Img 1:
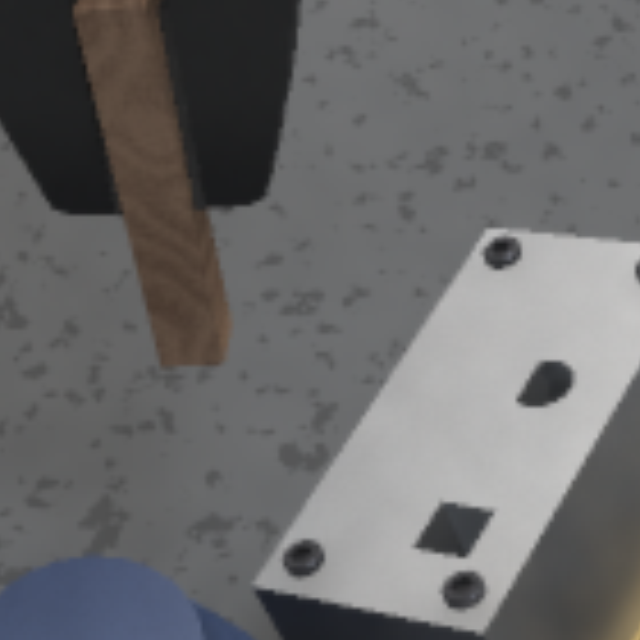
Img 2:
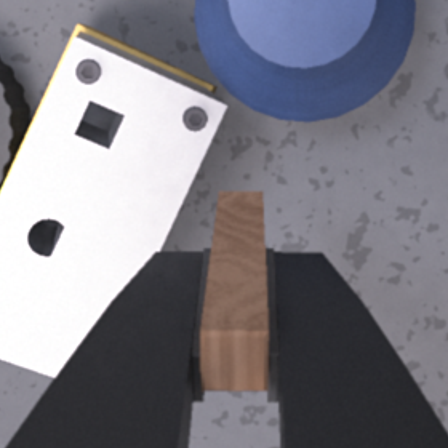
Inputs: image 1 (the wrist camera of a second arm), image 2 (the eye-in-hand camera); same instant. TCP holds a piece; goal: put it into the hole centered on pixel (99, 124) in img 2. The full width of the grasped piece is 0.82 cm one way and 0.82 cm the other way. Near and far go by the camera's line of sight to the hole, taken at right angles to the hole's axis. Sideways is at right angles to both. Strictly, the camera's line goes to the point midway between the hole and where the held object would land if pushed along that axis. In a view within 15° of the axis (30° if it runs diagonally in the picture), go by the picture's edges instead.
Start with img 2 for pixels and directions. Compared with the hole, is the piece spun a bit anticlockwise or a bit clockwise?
anticlockwise
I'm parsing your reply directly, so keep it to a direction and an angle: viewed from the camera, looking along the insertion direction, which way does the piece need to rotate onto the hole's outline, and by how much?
clockwise 26°
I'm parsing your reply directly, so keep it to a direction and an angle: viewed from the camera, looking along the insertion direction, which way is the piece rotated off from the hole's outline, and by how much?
counterclockwise 26°
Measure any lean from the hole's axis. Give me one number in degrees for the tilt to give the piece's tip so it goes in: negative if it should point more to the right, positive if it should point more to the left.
+11°
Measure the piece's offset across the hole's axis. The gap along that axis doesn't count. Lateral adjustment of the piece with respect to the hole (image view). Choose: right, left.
Left
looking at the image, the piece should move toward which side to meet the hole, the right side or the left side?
the left side
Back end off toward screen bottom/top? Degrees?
Toward screen bottom, 5°
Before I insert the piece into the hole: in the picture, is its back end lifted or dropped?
Dropped
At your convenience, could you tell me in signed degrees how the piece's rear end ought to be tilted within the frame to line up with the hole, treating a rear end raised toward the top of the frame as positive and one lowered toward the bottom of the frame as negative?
+5°
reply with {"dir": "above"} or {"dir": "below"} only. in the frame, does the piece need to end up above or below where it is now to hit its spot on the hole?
{"dir": "above"}
